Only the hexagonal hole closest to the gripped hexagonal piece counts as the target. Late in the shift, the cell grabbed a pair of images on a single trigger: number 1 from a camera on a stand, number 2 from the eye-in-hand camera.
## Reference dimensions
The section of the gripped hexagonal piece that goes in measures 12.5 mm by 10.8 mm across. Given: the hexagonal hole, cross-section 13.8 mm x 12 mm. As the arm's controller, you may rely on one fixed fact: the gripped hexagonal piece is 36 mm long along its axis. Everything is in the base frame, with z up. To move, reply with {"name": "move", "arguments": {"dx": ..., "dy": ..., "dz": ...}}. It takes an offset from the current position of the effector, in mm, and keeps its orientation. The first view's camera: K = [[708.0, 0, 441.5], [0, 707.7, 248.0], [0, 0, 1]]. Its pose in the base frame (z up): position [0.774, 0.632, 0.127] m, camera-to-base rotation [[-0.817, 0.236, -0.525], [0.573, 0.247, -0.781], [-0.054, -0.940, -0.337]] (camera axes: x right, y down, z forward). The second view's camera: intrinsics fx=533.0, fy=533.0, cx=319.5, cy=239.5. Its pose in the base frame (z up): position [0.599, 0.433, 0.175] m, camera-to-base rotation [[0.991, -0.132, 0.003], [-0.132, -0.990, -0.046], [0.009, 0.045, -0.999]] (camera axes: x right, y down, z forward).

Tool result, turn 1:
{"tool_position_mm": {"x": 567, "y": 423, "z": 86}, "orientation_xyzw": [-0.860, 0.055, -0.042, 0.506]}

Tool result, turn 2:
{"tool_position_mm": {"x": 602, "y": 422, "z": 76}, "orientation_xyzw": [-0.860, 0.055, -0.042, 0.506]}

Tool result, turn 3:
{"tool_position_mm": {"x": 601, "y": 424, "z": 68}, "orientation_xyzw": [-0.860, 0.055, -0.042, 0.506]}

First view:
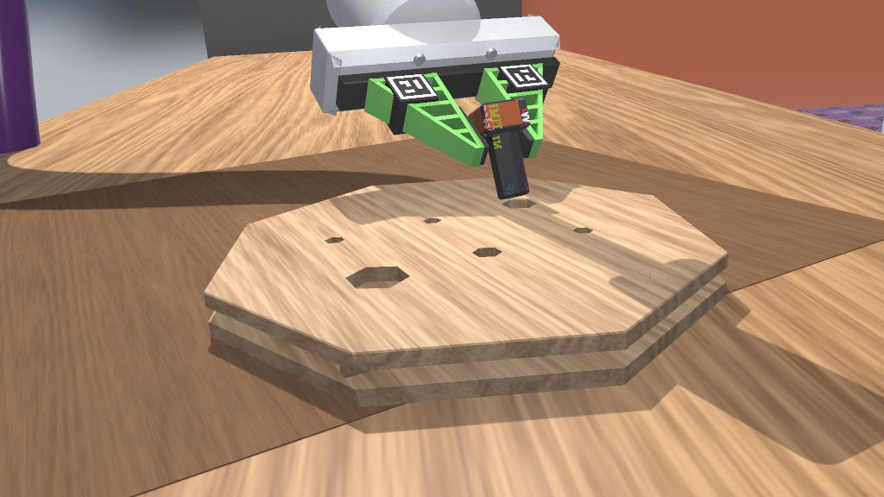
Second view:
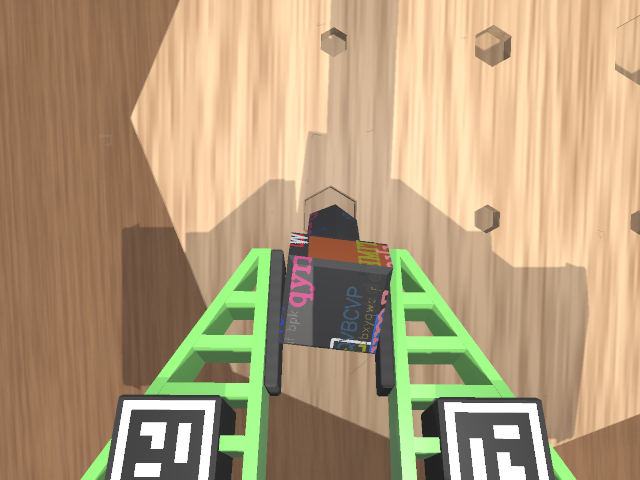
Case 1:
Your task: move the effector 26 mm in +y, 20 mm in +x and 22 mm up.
{"name": "move", "arguments": {"dx": 20, "dy": 26, "dz": 22}}
